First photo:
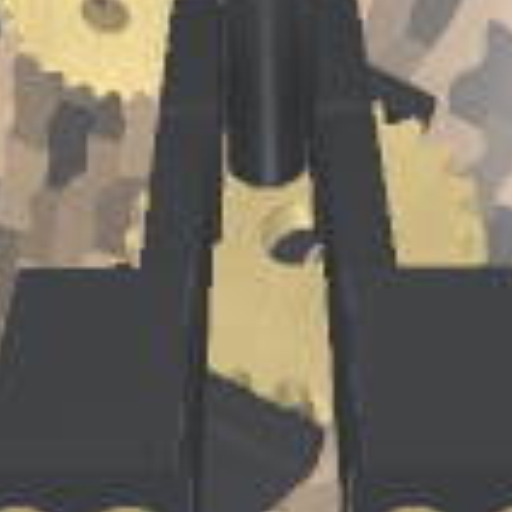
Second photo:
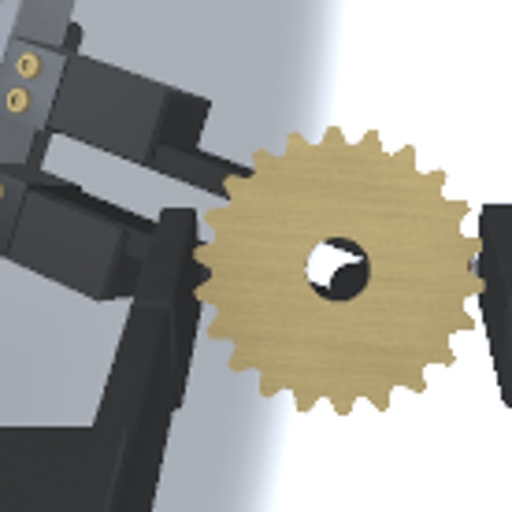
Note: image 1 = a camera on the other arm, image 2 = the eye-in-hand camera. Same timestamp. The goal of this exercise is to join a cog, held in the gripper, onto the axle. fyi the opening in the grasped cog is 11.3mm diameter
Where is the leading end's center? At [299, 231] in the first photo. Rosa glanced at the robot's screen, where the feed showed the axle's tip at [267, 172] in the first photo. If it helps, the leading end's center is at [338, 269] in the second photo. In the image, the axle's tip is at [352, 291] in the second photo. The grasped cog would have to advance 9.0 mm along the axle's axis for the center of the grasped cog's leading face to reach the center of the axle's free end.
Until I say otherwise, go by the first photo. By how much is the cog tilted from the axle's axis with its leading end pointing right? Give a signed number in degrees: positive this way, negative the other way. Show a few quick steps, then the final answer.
Leading end at [299, 231]
10 mm back along its center line: [309, 272]
If it were straight, that would be at [300, 287]
The difference has a component of 10.0 px right
At about 7.02 px/mm, that's 10.0 / 7.02 = 1.4 mm
Its back end leans asin(1.4 / 10) = 8° that way, so its leading end points left
Final answer: -8
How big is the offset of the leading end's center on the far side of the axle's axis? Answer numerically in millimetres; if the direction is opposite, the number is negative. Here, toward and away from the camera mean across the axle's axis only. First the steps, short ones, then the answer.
The first photo: leading end at [299, 231], axle at [267, 172]
The second photo: leading end at [338, 269], axle at [352, 291]
Let g be the gap along the axis, d the offset away from the first photo's camera, and s the offset to the right in the first photo
s ≈ 4.3 mm
In the first photo it looks 8.2 mm out along the axis: 0.81 g - 0.58 d + 0.01 s = 8.2
In the second photo it looks 1.7 mm out along the axis: 0.3 g - 0.8 d - 0.52 s = 1.7
Solving: g = 9.0 mm, d = -1.6 mm
Final answer: -1.6
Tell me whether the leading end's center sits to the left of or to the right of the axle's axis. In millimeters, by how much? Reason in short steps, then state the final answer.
Leading end at [299, 231], axle at [267, 172]
Gap along the axis ≈ 9.0 mm
Pushed straight on, it lands at [299, 178]
Its miss has a component of 31.2 px right
Scale that way ≈ 7.34 px/mm
Offset = 31.2 / 7.34 = 4.3 mm
Final answer: 4.3 mm right
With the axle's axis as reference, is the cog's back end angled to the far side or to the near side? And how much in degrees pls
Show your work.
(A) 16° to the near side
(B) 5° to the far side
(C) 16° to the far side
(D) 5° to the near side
Leading end at [299, 231]
10 mm back along its center line: [309, 272]
If it were straight, that would be at [300, 287]
The difference has a component of 12.6 px to the far side
At about 4.62 px/mm, that's 12.6 / 4.62 = 2.7 mm
Its back end leans asin(2.7 / 10) = 16° that way, so its leading end points to the near side
Final answer: C
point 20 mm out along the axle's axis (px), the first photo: [270, 286]
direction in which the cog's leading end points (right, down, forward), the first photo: [-0.18, -0.73, -0.65]
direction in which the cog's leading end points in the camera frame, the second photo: [0.06, 0.09, 0.99]
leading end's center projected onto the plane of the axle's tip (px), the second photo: [353, 267]
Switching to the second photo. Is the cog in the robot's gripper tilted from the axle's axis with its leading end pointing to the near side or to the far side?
far side
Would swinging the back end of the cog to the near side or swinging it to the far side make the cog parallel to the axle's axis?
far side
